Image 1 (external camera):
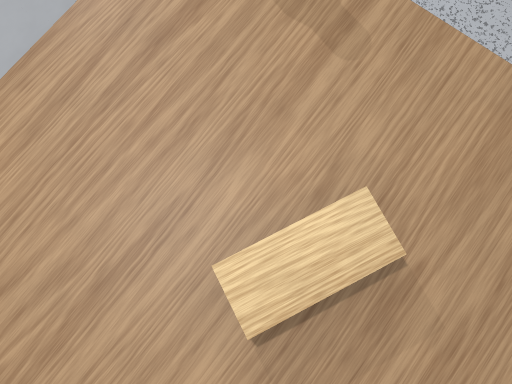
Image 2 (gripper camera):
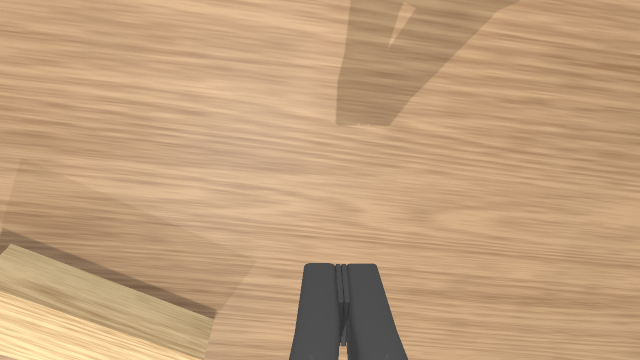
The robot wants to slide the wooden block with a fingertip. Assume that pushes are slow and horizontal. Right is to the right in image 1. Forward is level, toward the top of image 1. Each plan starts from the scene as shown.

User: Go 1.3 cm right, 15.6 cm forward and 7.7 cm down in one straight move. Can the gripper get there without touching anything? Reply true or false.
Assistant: false

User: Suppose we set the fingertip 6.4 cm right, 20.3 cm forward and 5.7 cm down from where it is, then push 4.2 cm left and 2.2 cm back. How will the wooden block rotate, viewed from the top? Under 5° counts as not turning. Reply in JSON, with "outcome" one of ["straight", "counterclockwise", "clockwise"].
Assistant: {"outcome": "straight"}

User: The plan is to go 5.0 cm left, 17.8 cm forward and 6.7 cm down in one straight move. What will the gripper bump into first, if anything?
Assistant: The wooden block
